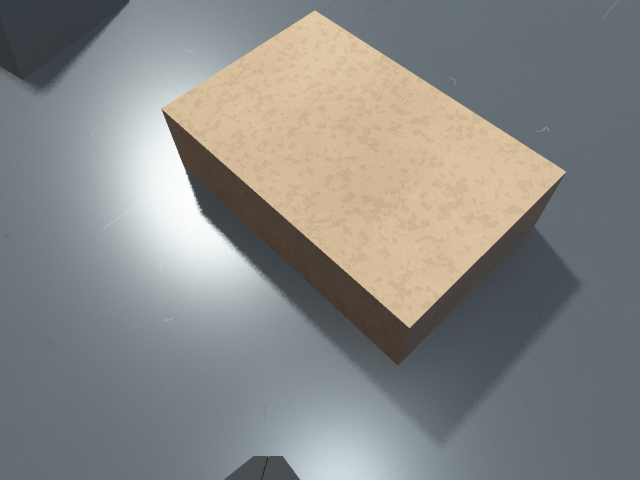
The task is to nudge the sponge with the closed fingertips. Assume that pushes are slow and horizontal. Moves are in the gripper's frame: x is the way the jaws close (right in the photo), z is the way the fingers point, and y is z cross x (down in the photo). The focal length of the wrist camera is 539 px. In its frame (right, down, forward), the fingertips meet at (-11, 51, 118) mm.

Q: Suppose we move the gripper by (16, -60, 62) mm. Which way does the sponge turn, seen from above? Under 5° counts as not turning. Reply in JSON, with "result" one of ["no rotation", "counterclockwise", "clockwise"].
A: {"result": "no rotation"}

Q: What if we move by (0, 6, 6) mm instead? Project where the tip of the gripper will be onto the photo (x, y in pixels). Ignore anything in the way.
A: (273, 478)

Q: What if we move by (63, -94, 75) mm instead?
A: (487, 43)

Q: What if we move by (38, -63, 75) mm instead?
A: (403, 146)
